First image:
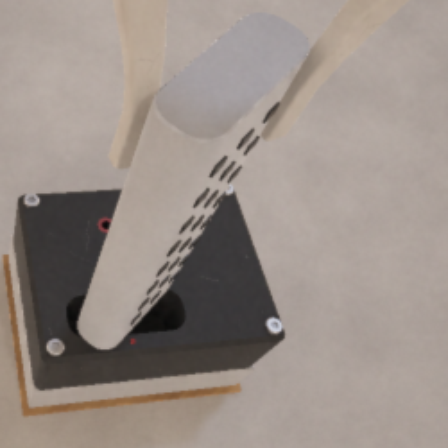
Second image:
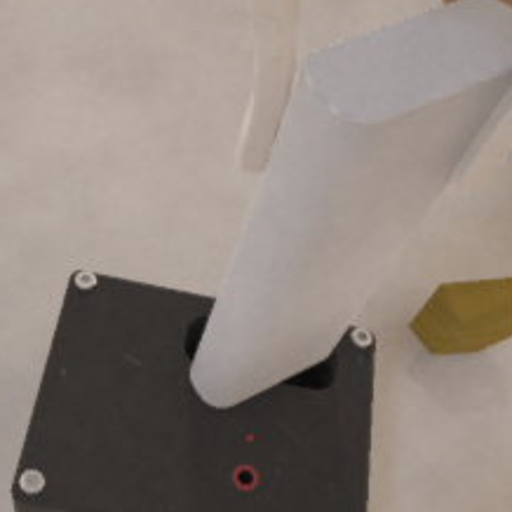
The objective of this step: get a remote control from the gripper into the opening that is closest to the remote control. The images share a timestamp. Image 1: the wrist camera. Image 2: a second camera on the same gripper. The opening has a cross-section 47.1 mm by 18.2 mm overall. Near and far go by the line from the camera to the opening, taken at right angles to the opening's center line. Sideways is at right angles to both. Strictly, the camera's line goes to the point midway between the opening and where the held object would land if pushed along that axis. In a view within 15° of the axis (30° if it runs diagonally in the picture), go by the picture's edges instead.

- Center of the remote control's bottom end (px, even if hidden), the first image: (125, 301)
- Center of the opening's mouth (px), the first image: (126, 312)
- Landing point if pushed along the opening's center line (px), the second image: (260, 362)

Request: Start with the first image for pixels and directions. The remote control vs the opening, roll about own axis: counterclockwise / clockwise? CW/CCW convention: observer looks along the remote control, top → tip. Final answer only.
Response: Counterclockwise

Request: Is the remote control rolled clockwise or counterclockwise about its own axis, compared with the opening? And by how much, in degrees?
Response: Counterclockwise, 40°
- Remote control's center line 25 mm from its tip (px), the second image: (284, 317)
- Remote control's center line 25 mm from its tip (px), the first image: (140, 270)
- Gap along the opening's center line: 2.4 mm
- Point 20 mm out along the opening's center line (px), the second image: (277, 319)

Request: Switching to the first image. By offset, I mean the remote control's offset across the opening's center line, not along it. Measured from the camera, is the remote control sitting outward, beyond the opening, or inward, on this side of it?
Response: Outward
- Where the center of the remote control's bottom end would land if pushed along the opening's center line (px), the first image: (124, 304)
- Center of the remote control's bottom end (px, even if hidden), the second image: (262, 359)
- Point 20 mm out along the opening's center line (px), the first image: (138, 289)

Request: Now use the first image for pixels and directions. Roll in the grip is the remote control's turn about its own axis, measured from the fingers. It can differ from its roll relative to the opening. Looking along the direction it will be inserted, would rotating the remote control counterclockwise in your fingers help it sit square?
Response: No
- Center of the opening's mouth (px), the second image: (261, 352)

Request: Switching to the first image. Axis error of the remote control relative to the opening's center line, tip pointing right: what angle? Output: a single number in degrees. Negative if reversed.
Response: 1

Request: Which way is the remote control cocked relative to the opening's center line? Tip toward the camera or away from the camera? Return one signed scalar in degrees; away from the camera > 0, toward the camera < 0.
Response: 1

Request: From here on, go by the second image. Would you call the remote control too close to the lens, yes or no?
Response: Yes

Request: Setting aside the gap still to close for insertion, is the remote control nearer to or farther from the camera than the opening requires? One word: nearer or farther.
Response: nearer
